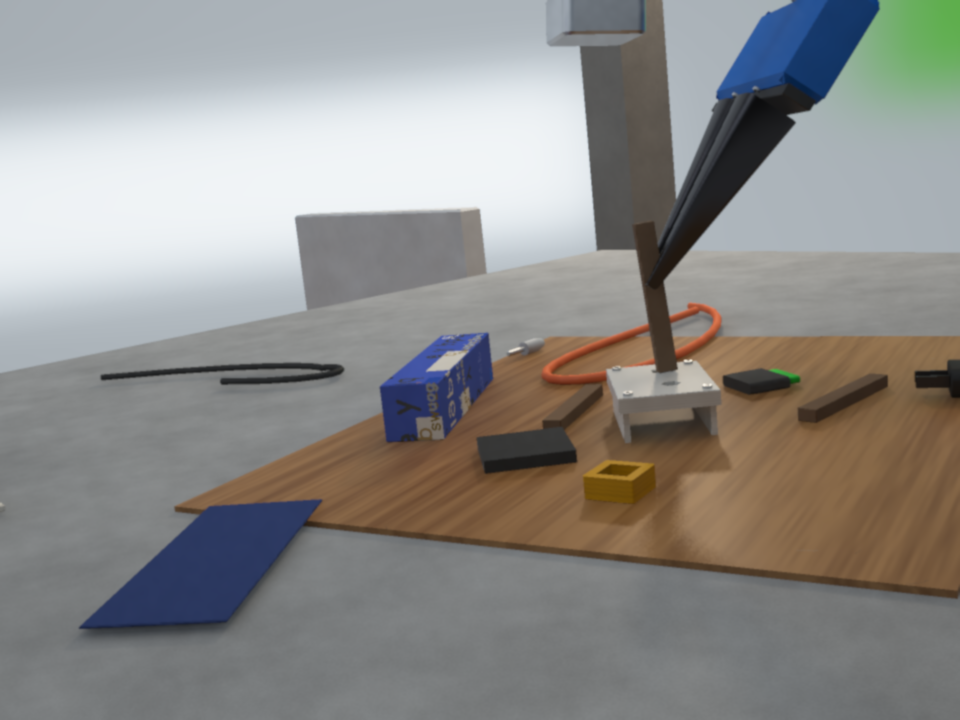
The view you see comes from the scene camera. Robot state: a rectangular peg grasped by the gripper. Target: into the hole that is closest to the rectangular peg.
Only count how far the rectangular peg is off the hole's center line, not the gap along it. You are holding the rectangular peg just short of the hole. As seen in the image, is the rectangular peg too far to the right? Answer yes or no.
Yes

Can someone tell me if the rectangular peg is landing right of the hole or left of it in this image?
It's landing right of it.

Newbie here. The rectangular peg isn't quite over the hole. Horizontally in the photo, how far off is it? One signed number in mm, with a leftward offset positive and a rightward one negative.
-2.3 mm

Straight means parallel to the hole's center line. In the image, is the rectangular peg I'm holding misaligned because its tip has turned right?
Yes
